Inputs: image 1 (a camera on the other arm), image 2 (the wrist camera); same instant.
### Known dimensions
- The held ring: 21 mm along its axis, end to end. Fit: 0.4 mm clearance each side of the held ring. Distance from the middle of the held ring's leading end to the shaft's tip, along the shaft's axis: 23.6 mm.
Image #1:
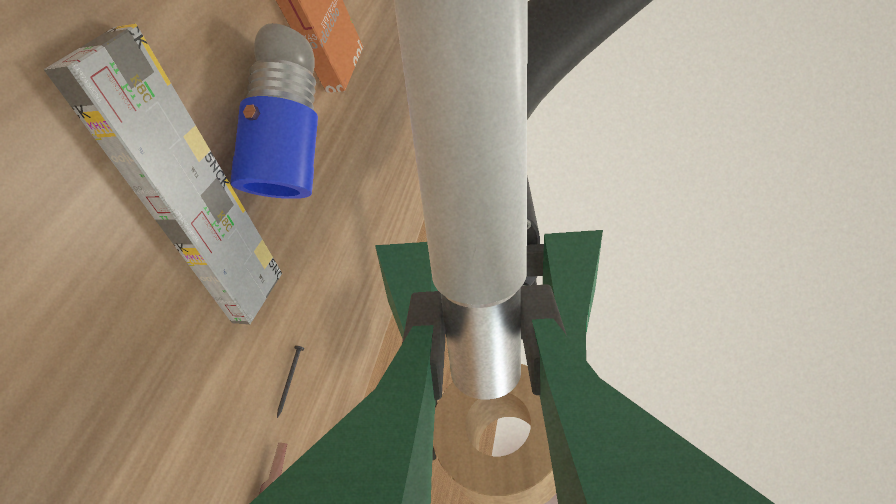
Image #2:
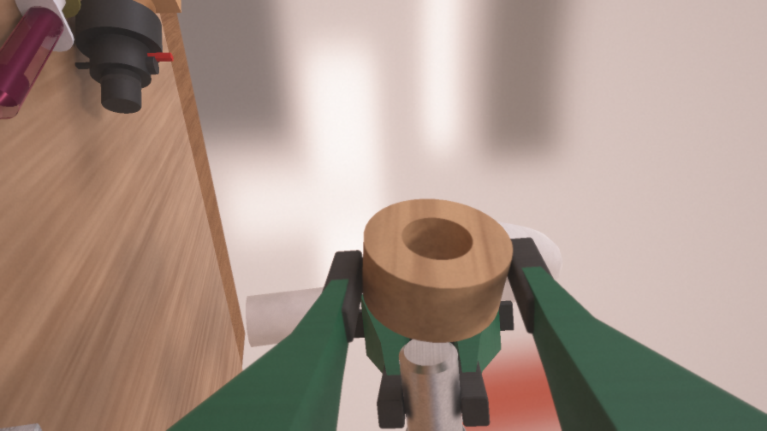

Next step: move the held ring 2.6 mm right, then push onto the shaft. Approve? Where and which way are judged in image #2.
Not yet. That move goes the wrong way. Swing the held ring's rear end 9° left and 13° away from the camera, pivoting on its leading end. Move the held ring 2.6 mm left. Then slide it straight on.
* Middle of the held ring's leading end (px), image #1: (497,422)
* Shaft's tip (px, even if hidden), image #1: (486,375)
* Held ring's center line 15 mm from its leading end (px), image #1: (505,439)
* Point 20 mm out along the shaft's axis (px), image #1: (488,416)
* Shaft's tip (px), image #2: (427,350)
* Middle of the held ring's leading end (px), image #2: (430,290)
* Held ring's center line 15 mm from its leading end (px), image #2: (434,254)
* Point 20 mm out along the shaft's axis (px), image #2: (422,300)
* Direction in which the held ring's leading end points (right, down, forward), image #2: [-0.03, 0.82, 0.57]
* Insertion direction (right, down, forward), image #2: [0.12, 0.93, 0.36]
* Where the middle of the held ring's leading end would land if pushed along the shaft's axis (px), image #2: (435,349)
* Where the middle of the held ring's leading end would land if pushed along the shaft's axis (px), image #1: (495,374)
